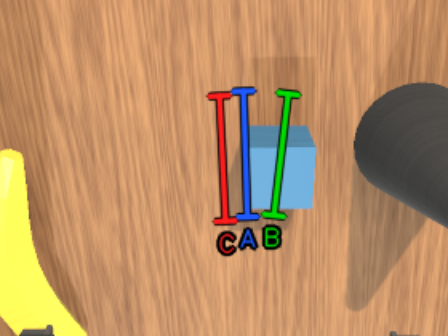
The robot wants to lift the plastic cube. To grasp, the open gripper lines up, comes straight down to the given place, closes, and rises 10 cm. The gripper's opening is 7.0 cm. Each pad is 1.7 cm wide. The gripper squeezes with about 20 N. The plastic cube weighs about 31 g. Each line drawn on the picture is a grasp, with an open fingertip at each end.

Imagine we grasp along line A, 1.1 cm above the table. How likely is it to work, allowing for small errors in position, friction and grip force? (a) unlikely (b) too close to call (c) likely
c
